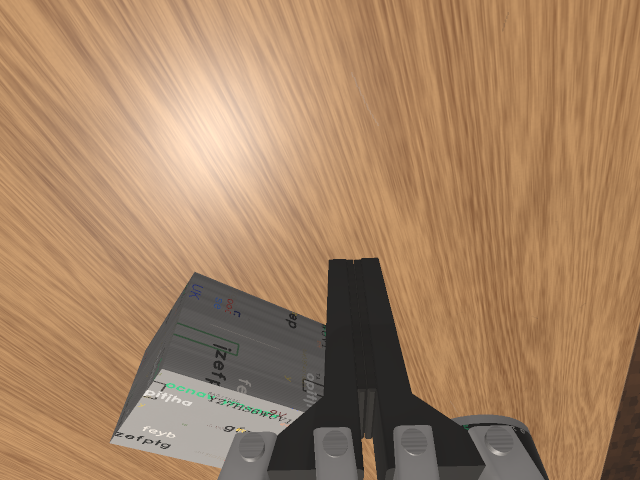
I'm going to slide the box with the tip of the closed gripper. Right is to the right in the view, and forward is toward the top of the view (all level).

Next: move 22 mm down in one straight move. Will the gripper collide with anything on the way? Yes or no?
No

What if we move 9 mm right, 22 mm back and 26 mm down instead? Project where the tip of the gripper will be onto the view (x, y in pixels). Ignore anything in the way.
(369, 275)

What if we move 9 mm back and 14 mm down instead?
(348, 275)

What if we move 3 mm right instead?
(363, 286)

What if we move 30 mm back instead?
(348, 344)
